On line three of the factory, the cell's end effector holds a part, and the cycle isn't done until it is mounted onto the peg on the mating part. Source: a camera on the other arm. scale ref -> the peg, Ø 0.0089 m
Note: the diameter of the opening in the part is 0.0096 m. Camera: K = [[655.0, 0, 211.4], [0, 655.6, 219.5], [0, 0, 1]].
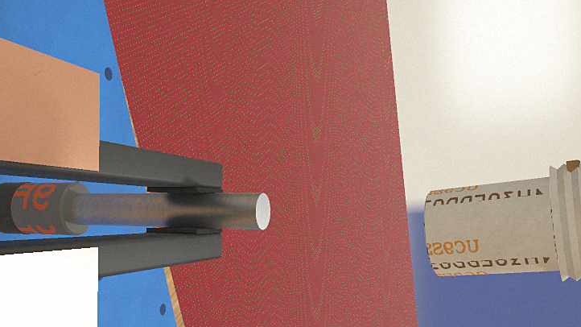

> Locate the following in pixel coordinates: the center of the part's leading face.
(435, 233)
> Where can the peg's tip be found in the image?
(263, 211)
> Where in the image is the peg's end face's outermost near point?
(255, 211)
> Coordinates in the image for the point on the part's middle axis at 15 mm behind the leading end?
(511, 227)
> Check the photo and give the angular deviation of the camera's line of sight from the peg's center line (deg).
66.8
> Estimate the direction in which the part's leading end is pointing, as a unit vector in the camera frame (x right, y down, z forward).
[-0.84, 0.10, 0.53]
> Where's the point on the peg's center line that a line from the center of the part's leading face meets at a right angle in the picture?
(436, 213)
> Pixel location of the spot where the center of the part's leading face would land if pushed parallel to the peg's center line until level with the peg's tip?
(261, 228)
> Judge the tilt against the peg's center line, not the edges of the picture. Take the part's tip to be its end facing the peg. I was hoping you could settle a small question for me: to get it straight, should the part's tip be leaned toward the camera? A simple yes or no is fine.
Yes
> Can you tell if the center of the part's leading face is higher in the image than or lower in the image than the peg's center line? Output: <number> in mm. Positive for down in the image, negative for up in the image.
4.2
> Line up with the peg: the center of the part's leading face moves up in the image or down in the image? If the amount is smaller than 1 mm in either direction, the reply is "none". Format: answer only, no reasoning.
Up
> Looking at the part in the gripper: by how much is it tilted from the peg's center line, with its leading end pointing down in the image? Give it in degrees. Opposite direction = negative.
6.5
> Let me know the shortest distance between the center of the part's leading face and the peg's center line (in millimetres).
4.3
